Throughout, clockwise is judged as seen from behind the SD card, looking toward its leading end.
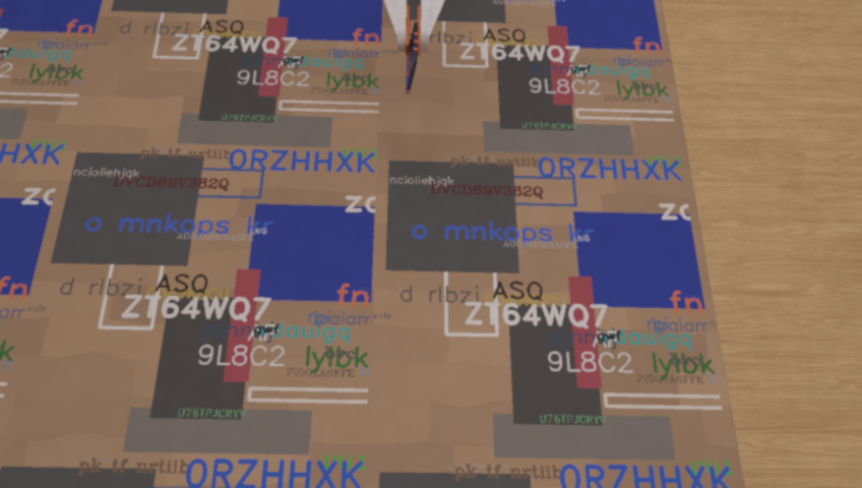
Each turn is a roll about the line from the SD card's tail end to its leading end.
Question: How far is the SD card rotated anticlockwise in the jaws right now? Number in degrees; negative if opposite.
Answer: 10
